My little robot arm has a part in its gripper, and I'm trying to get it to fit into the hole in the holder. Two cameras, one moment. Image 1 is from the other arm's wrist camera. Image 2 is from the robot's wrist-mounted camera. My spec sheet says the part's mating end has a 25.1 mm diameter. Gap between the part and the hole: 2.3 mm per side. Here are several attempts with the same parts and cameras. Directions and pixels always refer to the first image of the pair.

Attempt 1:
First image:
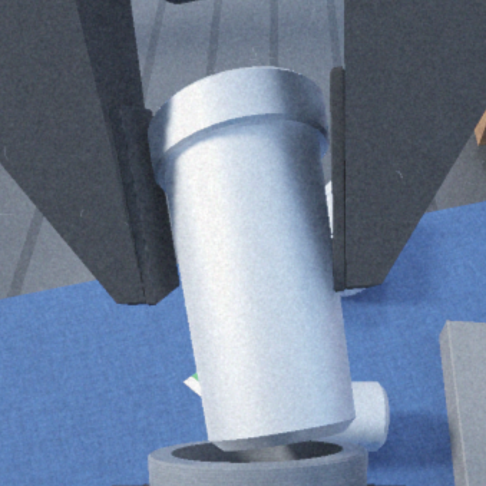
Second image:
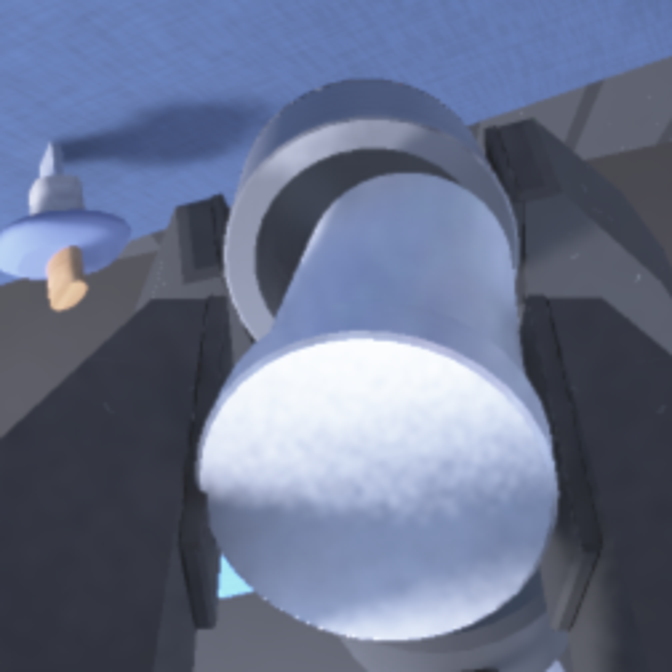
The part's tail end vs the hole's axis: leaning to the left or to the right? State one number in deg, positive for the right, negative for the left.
-7.6

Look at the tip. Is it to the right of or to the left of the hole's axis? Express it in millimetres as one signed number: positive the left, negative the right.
-4.6

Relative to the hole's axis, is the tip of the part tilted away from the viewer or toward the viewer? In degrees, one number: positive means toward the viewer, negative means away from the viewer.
+2.4

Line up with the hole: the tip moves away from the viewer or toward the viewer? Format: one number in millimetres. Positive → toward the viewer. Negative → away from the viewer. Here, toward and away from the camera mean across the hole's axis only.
-0.7
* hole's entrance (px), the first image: (256, 449)
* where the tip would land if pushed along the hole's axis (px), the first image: (283, 449)
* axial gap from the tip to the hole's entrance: 1.6 mm

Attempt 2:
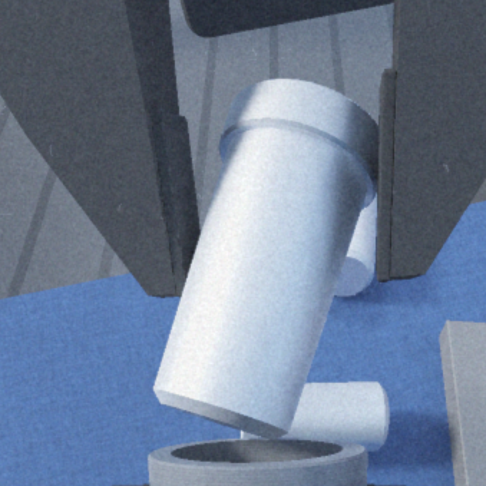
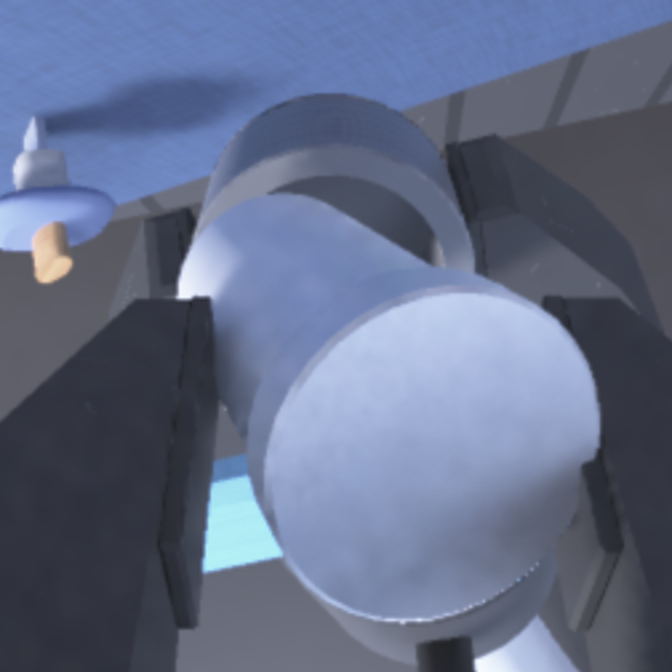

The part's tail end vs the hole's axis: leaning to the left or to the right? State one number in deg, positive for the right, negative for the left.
+19.6

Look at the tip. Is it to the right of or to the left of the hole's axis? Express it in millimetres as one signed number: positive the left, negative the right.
+6.6

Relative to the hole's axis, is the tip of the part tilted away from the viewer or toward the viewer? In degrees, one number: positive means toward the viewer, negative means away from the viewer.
+6.9

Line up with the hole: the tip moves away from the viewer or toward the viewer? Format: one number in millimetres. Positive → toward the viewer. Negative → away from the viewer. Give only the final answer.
+3.0
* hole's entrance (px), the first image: (256, 449)
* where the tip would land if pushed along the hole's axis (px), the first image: (219, 448)
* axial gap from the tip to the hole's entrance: 4.7 mm

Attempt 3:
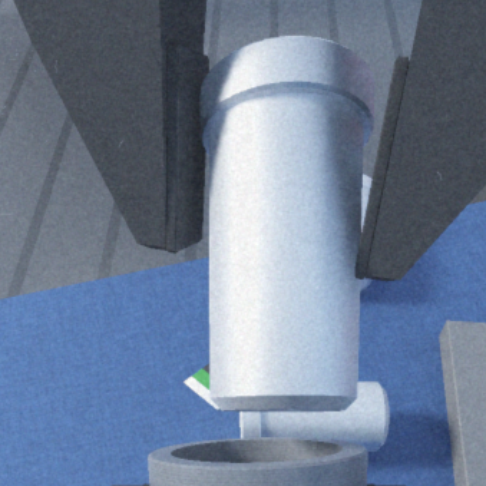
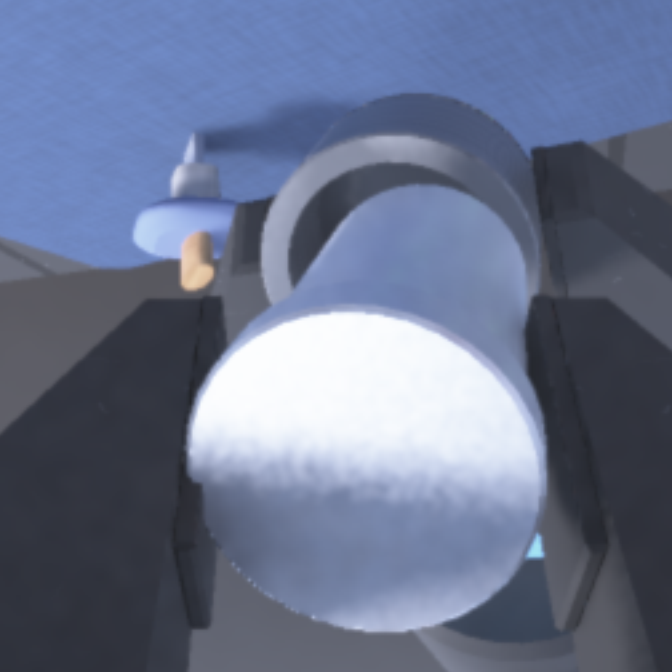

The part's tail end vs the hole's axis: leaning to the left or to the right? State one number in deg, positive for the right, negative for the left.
+1.6

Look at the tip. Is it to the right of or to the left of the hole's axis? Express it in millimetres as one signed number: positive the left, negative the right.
-4.7

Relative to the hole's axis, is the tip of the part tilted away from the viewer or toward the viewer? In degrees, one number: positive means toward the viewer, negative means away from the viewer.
+5.1

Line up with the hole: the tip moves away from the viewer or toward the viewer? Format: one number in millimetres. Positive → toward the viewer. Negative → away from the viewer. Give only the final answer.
+1.0
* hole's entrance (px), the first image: (256, 449)
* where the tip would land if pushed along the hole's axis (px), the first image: (283, 447)
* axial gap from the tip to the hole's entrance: 6.4 mm

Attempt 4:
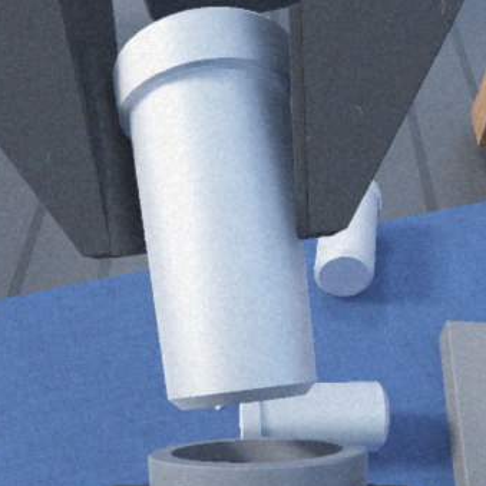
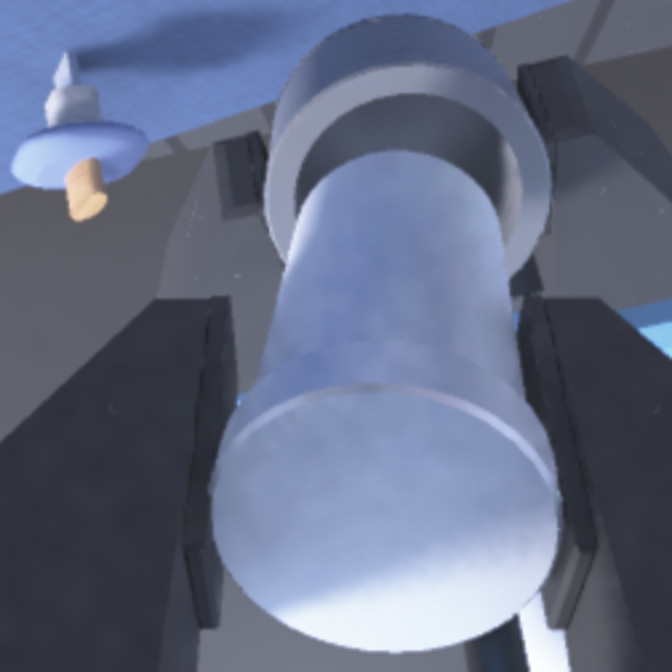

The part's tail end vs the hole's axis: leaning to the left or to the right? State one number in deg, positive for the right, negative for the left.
-5.0

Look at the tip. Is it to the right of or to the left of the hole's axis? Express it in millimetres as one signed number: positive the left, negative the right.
+2.0

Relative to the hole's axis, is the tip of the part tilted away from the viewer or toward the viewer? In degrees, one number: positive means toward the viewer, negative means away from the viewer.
+1.1

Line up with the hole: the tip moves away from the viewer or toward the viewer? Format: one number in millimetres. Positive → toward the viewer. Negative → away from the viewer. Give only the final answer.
-0.8
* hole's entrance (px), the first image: (256, 449)
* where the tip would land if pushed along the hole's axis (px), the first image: (244, 450)
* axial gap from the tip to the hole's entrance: 8.2 mm

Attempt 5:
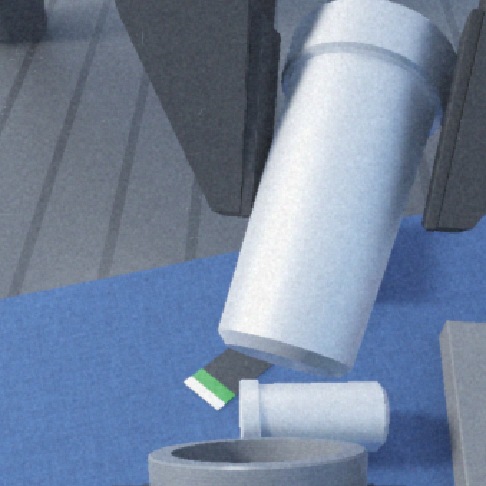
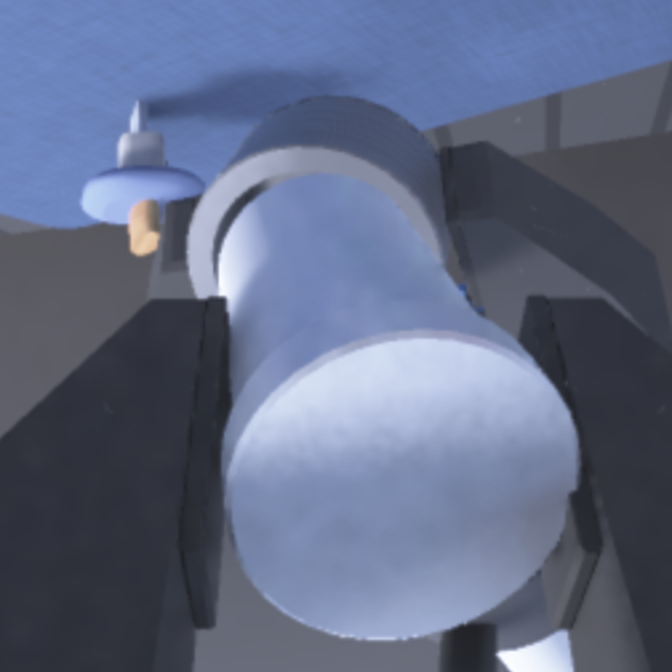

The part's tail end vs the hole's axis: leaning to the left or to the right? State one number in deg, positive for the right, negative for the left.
+18.5

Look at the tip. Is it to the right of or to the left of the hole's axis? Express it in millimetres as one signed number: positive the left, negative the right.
-4.8

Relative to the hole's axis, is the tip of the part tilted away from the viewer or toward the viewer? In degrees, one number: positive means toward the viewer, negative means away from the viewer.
+2.7

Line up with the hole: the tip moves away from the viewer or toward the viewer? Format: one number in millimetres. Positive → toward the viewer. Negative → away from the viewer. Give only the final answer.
+7.3
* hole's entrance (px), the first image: (256, 449)
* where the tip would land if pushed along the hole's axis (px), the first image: (282, 443)
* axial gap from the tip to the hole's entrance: 14.9 mm

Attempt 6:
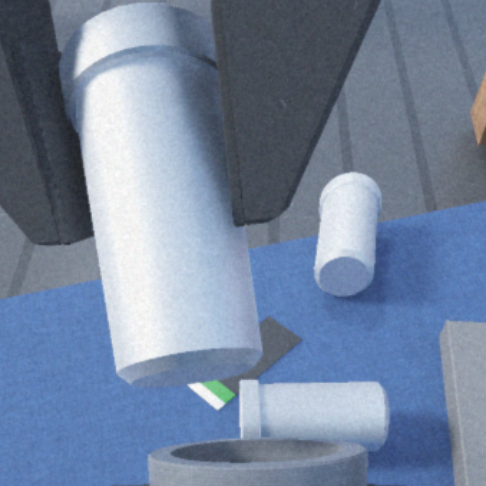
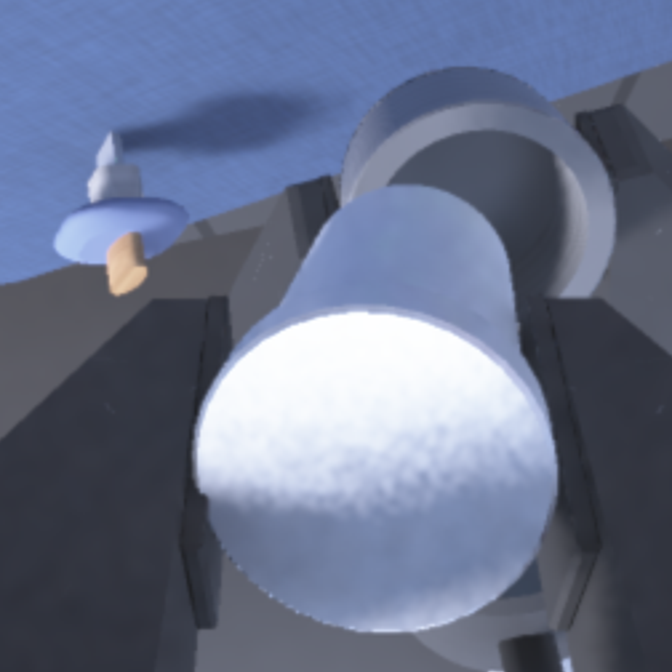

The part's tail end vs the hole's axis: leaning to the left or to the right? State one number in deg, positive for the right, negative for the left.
-6.4

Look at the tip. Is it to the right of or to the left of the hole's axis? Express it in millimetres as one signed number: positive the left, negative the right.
+10.6

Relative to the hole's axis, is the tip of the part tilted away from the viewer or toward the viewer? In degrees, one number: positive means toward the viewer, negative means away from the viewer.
+7.2

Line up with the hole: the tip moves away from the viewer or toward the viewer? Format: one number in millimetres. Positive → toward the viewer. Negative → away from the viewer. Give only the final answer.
+1.7
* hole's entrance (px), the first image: (256, 449)
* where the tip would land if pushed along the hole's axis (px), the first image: (195, 450)
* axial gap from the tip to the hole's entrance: 12.8 mm
